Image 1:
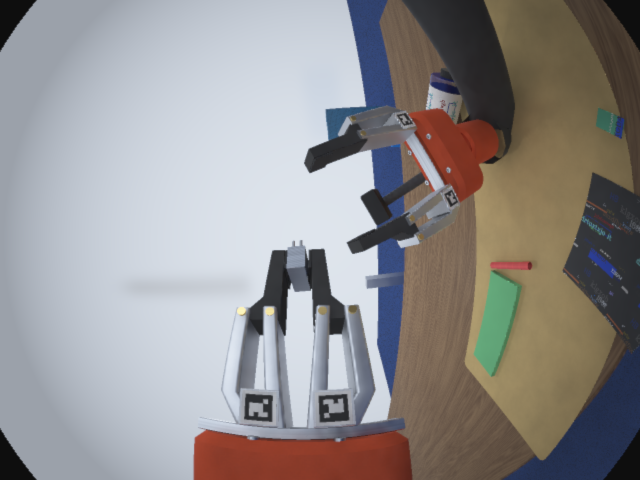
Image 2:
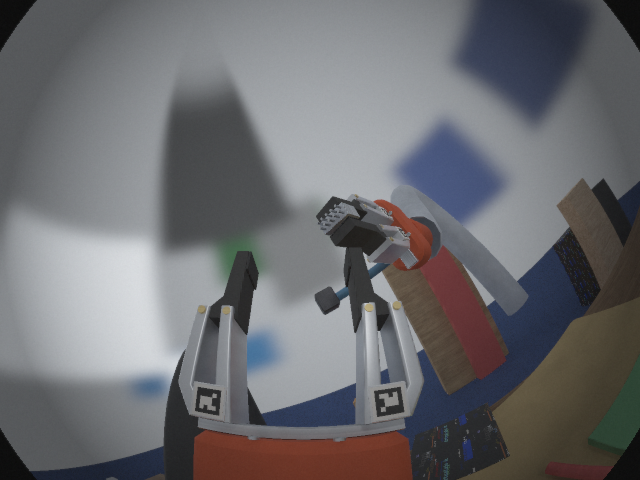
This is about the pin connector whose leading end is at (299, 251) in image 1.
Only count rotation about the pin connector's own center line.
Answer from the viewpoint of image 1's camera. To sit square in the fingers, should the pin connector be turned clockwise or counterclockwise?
Clockwise
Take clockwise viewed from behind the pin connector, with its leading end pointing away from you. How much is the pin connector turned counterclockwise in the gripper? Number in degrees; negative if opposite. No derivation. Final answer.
+5.7
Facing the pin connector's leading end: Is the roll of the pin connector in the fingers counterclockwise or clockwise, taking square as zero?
Clockwise
